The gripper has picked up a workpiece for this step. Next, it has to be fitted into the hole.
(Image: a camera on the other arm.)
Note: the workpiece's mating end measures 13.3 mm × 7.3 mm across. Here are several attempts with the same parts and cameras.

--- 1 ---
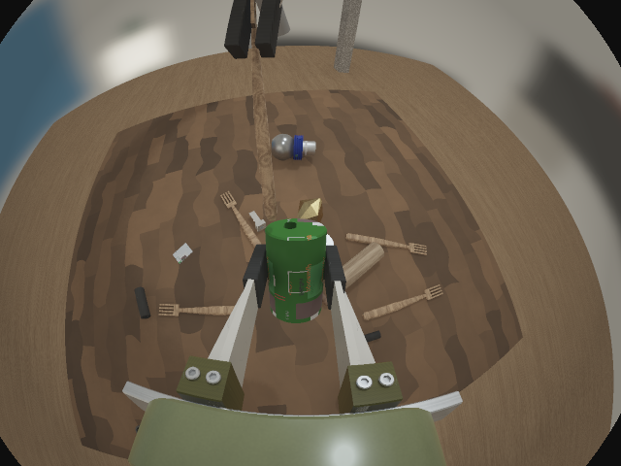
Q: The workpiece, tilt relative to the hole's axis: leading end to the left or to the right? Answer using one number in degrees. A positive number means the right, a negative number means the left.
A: 5

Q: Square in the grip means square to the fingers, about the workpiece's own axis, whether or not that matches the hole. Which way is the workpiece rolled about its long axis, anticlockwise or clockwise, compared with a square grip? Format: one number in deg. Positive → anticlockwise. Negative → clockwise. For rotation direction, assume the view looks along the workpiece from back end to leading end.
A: 6

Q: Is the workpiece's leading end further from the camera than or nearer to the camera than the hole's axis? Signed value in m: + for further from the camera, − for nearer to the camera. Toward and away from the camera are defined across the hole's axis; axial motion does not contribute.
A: -0.0093

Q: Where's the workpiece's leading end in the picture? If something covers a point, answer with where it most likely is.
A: (272, 218)

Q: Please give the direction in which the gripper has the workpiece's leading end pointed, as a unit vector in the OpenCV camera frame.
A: [0.08, 0.91, 0.41]

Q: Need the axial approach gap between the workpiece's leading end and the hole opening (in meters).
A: 0.0077

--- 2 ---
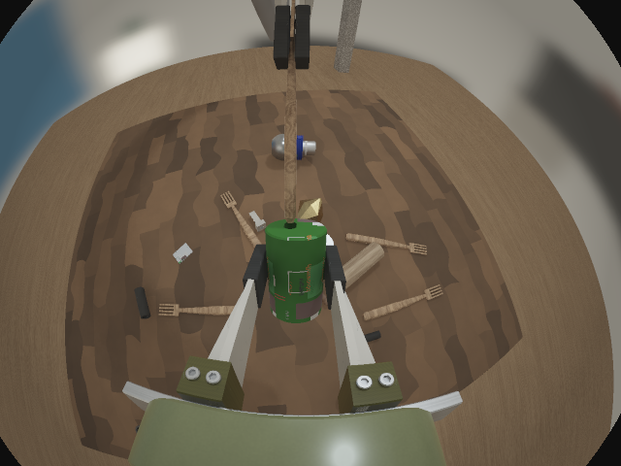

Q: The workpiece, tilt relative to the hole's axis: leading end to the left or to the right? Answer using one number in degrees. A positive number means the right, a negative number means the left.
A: 0

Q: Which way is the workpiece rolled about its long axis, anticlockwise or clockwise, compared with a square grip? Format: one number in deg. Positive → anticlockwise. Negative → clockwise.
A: 0

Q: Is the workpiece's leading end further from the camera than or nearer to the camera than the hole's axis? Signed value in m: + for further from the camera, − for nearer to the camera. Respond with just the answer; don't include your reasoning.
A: 0.0000

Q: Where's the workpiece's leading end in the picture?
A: (290, 221)

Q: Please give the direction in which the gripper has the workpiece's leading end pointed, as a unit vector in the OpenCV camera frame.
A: [-0.02, 0.92, 0.39]

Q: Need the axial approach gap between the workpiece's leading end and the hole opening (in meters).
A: 0.0028

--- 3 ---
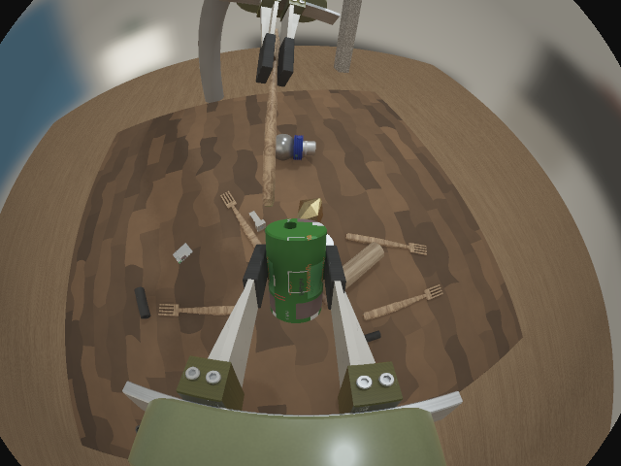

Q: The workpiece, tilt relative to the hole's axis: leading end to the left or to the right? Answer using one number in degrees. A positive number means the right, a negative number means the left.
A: -1

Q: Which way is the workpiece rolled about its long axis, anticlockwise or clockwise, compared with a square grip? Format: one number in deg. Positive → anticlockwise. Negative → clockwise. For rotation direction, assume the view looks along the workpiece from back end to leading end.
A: -24

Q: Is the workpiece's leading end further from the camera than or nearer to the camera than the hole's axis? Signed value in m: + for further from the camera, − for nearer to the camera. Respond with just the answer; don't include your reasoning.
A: 0.0020

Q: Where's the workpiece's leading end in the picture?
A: (268, 206)

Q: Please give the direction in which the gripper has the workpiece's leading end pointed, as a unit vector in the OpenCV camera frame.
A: [0.00, 1.00, 0.04]

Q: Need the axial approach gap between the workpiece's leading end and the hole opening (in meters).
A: 0.0130

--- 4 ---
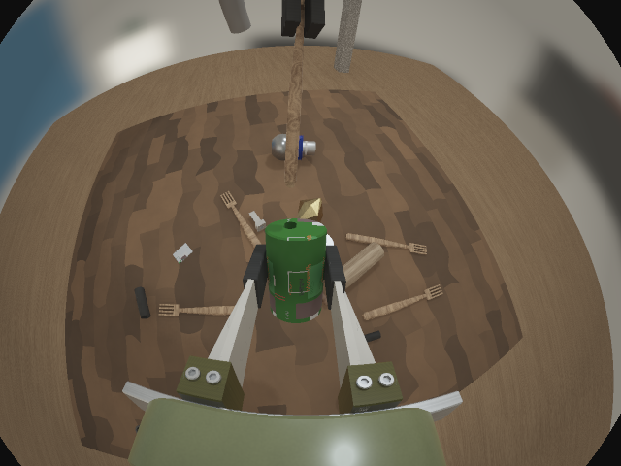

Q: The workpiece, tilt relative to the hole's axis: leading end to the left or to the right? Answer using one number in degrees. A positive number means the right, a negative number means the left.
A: -2

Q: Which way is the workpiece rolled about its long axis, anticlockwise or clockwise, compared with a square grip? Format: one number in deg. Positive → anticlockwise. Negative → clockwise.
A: -13

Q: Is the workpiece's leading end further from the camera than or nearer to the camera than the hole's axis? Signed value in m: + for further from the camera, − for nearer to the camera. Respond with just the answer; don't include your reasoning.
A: -0.0070

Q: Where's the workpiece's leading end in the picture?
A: (290, 186)

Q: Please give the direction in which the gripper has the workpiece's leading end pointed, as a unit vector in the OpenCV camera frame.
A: [-0.06, 0.93, 0.37]

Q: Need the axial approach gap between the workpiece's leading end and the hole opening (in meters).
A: 0.0274
